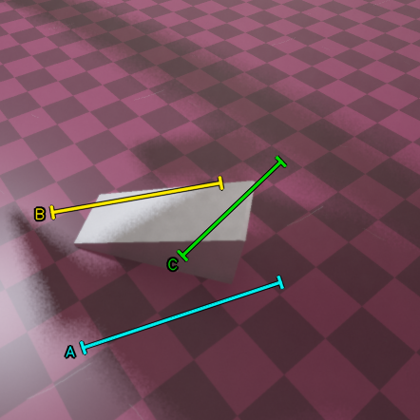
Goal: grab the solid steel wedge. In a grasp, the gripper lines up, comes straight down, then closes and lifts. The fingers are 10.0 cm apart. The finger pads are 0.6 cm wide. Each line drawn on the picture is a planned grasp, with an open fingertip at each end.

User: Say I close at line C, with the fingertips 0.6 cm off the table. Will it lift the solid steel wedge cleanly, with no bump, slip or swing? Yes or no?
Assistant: No
